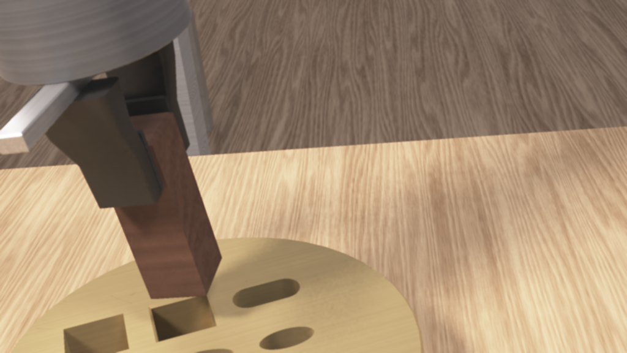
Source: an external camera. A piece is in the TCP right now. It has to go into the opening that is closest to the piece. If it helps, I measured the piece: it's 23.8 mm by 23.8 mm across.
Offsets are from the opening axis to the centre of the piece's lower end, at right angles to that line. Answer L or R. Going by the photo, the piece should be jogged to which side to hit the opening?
L
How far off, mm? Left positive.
-5.1 mm
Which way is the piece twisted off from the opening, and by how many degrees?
Clockwise, 27°
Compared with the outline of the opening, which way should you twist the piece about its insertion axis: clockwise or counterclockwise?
Twist it counterclockwise.
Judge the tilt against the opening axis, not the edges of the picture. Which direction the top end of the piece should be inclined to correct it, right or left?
It should be inclined to the right.
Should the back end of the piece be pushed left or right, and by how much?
Right, 7°
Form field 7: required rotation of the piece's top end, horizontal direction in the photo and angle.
Right, 7°
